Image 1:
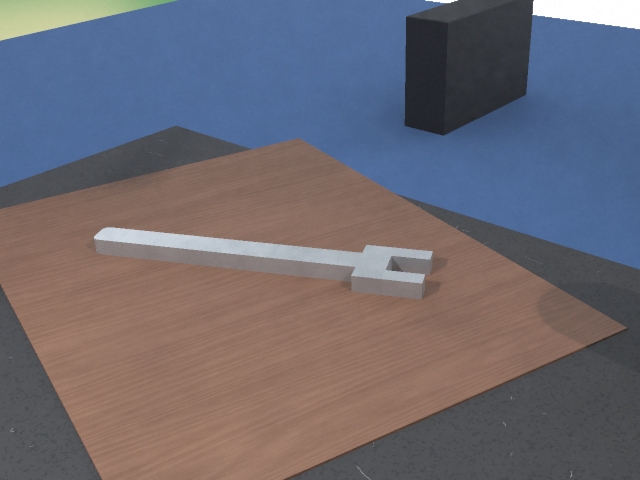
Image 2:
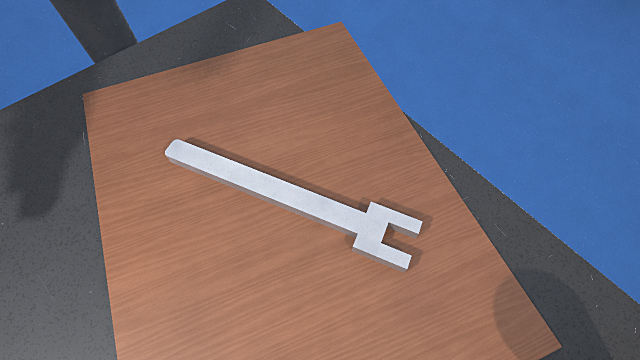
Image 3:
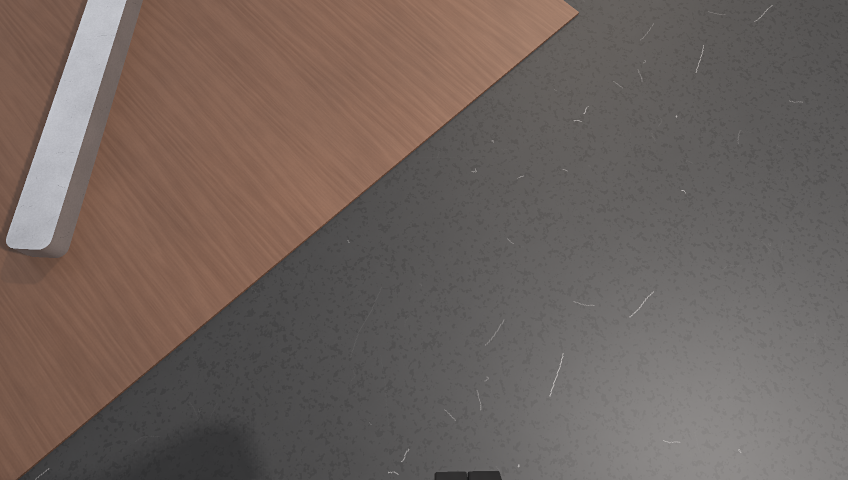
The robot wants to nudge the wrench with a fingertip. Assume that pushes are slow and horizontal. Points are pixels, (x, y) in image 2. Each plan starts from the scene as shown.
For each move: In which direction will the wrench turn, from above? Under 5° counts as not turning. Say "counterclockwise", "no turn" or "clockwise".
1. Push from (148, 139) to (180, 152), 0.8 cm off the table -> no turn
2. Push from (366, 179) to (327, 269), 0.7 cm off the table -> clockwise
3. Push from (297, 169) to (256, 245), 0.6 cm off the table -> counterclockwise
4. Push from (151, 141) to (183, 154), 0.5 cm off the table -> no turn
